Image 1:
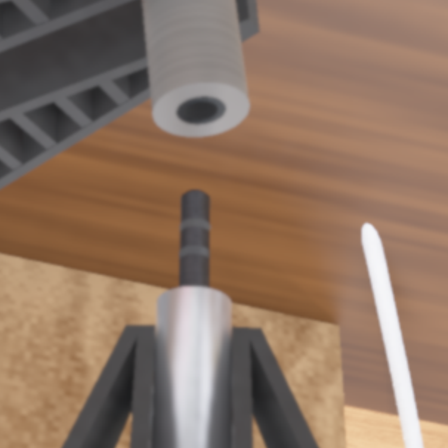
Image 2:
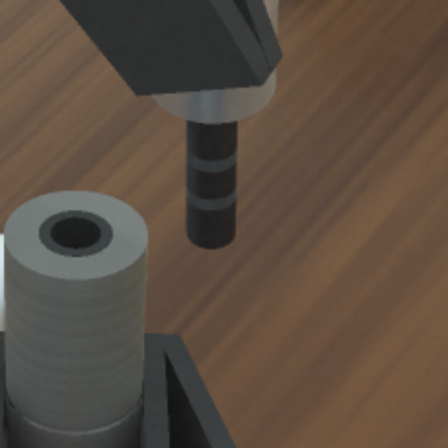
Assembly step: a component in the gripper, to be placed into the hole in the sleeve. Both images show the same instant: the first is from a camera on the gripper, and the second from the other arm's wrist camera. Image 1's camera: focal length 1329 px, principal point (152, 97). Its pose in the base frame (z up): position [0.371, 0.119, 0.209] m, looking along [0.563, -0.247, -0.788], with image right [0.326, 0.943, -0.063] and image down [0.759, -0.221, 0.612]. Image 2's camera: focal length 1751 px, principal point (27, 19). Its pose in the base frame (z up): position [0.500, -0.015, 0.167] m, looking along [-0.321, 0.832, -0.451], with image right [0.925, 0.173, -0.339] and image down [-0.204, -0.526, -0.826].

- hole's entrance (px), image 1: (201, 110)
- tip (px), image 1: (195, 194)
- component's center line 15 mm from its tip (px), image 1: (193, 311)
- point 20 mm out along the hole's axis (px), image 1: (219, 270)
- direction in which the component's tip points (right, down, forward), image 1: [0.03, -0.83, 0.56]
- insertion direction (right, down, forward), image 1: [-0.07, -0.82, 0.56]
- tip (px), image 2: (211, 237)
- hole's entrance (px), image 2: (75, 233)
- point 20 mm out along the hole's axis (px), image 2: (78, 5)
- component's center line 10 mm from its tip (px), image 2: (211, 129)
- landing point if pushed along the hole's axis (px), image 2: (208, 284)
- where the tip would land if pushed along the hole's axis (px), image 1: (192, 163)
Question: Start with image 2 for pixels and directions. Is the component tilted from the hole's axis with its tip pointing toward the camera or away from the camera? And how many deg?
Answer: away, 6 deg
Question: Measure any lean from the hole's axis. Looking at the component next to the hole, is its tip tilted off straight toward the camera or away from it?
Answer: Its tip is tilted off away from the camera.
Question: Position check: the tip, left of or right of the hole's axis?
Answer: right
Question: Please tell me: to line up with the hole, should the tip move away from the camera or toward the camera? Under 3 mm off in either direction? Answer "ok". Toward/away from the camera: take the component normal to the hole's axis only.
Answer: away
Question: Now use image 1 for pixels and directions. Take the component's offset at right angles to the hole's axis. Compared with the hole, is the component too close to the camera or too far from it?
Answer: Too far
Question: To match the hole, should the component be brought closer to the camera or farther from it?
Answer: Closer
